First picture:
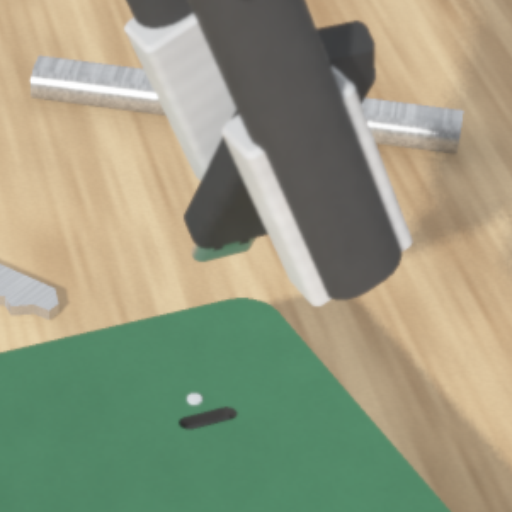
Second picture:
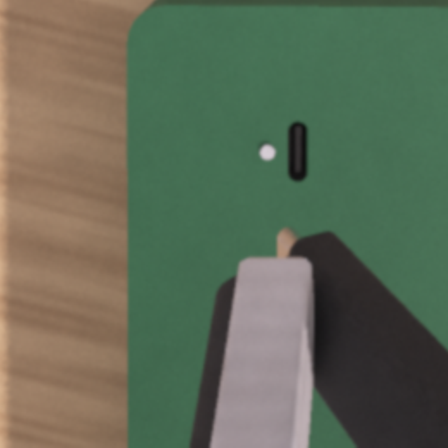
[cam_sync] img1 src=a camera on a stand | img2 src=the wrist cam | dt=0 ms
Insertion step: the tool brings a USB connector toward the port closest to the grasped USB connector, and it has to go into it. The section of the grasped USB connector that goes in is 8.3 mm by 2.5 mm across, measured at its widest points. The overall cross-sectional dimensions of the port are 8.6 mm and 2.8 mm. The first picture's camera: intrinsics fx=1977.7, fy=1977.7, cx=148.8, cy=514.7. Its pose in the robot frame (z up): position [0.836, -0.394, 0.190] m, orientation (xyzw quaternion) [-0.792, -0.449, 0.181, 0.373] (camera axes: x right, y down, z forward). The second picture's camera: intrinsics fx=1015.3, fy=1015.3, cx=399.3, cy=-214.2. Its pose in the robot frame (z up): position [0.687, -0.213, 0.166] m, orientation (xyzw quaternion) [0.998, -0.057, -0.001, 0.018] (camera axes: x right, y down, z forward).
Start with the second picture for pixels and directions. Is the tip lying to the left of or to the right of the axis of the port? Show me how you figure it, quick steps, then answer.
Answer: Tip at [286, 261], port at [297, 151]
Gap along the axis ≈ 28.5 mm
Pushed straight in, it lands at [309, 160]
Its miss has a component of 12.8 px right
Scale that way ≈ 7.08 px/mm
Offset = 12.8 / 7.08 = 1.8 mm
Final answer: right
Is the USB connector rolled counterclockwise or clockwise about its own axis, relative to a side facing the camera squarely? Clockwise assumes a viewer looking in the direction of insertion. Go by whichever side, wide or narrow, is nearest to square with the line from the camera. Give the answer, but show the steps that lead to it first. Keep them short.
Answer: Across its tip, its midline runs from [276, 264] to [296, 259]
Square to the camera, that would run from [278, 270] to [295, 253]
So it's rolled about 35° clockwise
Final answer: clockwise
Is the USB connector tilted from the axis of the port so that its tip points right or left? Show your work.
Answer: Tip at [286, 261]
30 mm back along its center line: [418, 420]
If it were straight, that would be at [246, 443]
The difference has a component of 165.7 px right
At about 11.69 px/mm, that's 165.7 / 11.69 = 14.2 mm
Its back end leans asin(14.2 / 30) = 28° that way, so its tip points left
Final answer: left
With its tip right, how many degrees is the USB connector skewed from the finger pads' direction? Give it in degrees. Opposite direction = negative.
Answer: -29
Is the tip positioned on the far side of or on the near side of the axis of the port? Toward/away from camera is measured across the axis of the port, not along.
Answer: far side
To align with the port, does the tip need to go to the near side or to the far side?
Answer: near side
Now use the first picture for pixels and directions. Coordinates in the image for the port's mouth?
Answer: [208, 418]
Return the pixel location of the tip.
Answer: [220, 249]
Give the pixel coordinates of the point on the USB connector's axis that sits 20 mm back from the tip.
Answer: [266, 166]
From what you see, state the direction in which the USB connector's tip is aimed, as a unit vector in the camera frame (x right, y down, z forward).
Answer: [-0.23, 0.36, 0.90]
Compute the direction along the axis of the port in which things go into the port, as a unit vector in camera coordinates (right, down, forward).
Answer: [-0.05, 0.75, 0.66]
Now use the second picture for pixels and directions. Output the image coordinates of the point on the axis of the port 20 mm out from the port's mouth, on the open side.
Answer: [281, 217]
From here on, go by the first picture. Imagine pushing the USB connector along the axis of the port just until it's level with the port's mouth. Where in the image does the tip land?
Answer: [205, 426]
